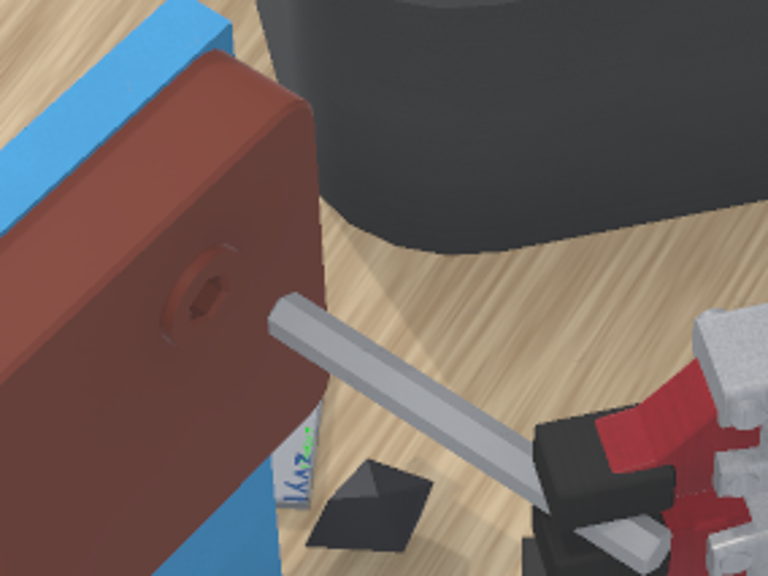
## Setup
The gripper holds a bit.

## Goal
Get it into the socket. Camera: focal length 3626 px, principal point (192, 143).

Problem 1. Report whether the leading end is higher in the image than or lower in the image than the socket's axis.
Higher
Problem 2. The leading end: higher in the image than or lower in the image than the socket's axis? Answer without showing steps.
Higher
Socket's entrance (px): (209, 300)
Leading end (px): (280, 311)
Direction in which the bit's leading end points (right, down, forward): [-0.75, -0.47, 0.46]
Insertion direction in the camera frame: [-0.75, -0.47, 0.46]
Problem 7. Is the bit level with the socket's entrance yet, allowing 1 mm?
No
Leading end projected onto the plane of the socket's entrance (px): (230, 279)
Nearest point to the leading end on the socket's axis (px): (259, 332)
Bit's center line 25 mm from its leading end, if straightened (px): (419, 400)
